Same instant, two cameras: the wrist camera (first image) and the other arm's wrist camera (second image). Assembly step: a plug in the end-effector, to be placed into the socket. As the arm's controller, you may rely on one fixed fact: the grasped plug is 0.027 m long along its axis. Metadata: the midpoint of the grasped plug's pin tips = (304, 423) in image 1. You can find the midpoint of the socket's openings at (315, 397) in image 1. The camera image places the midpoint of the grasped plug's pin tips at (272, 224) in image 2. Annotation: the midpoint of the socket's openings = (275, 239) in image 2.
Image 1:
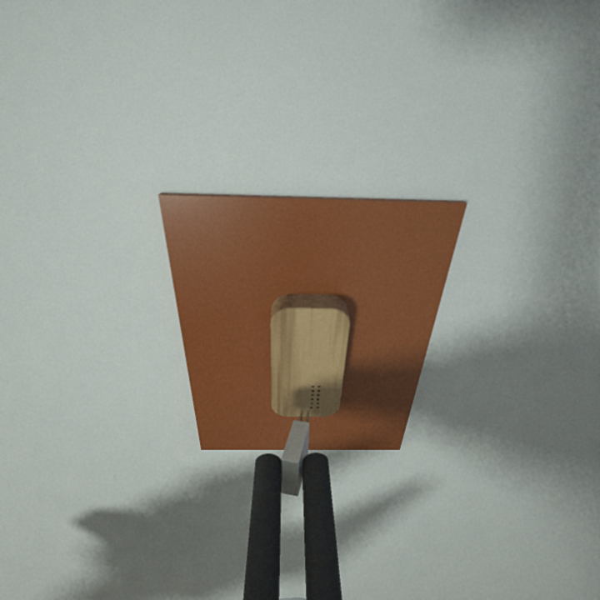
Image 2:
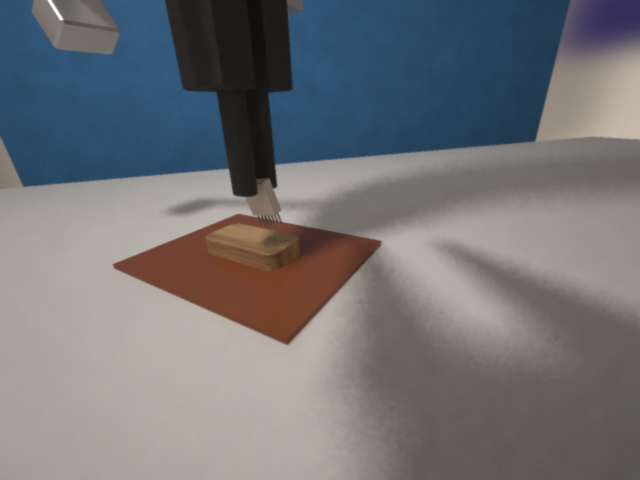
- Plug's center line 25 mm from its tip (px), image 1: (291, 474)
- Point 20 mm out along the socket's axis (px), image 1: (318, 436)
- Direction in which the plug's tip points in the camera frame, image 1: [0.20, -0.39, 0.90]
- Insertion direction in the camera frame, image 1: [-0.03, -0.52, 0.85]
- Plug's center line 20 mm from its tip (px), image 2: (259, 193)
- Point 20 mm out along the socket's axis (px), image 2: (272, 207)
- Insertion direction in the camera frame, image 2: [0.04, 0.91, 0.40]
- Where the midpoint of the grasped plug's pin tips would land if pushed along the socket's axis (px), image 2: (274, 243)
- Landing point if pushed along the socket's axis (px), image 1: (303, 401)
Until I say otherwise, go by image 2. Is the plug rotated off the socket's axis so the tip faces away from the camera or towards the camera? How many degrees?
Away, 5 degrees
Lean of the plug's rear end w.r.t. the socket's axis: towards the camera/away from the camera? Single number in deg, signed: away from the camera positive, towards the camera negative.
-5
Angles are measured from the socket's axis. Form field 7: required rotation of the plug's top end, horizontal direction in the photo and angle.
Right, 15°
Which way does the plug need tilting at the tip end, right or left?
Left
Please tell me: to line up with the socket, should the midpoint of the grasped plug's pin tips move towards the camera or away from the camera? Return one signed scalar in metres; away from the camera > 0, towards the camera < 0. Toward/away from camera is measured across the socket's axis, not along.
0.0054
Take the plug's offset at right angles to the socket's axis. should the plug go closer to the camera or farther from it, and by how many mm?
farther from the camera, 5.4 mm
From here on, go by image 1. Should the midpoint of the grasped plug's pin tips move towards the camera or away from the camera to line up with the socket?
Towards
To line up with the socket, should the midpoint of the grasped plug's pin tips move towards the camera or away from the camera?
Towards
